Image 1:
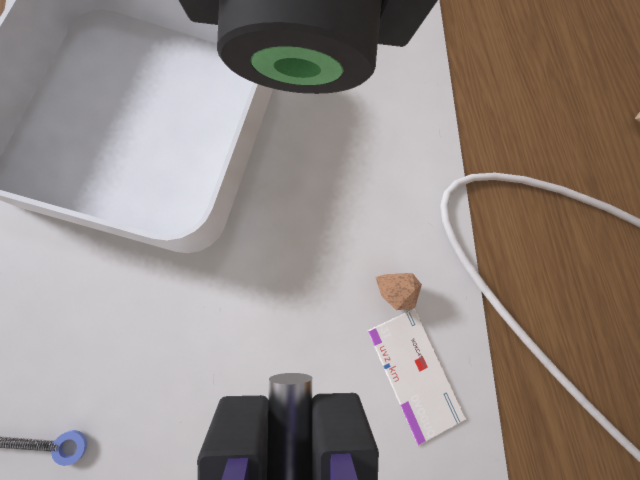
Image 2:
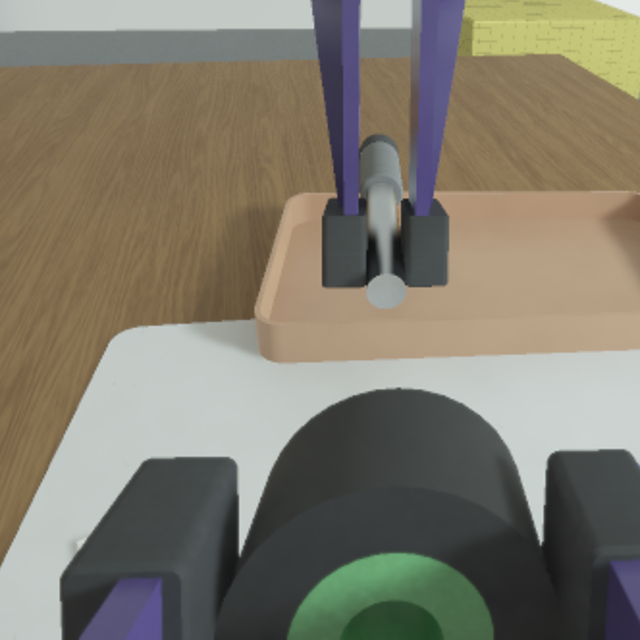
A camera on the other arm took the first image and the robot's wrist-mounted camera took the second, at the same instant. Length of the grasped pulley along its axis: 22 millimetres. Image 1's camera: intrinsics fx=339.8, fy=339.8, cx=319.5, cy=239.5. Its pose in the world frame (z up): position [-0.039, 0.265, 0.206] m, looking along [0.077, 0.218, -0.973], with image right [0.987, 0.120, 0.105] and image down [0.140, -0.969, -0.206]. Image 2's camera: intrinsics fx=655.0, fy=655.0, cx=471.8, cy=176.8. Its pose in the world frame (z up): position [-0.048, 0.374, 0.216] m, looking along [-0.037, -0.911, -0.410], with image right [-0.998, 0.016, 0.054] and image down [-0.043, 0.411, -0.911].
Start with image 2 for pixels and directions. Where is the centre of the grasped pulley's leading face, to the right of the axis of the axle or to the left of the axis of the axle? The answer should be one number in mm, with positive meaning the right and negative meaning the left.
0
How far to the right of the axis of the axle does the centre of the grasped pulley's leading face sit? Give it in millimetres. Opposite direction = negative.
0
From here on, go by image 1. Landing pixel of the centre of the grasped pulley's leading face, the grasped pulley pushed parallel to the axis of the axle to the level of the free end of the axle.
[294, 386]
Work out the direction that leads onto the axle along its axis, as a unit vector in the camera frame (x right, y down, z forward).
[0.00, 0.99, -0.14]
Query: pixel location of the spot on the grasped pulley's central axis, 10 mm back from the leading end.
[300, 18]
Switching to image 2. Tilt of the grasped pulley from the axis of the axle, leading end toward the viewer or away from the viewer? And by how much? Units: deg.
14° away
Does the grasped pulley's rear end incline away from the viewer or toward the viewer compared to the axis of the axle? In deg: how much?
14° toward
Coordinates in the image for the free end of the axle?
[386, 291]
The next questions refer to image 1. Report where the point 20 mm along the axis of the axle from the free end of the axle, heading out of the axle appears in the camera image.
[291, 278]
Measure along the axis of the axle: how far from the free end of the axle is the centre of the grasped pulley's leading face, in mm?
64 mm
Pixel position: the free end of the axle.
[290, 378]
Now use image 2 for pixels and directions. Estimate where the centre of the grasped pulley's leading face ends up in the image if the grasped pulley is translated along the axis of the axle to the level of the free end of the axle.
[383, 267]
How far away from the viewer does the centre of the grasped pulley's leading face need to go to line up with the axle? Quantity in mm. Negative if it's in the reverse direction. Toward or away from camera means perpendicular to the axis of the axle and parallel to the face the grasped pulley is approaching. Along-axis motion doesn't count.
6
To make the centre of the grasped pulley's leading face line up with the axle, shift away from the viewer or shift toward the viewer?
away
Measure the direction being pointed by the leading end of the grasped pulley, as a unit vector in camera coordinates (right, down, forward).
[-0.10, -0.12, 0.99]
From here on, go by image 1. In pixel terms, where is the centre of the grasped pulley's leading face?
[297, 68]
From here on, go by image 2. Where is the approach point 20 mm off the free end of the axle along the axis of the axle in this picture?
[389, 344]
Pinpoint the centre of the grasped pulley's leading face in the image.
[395, 507]
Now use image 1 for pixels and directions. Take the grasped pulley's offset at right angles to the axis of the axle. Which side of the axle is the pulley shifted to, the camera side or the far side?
The camera side, 6 mm.
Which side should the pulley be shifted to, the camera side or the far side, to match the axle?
The far side, 6 mm.
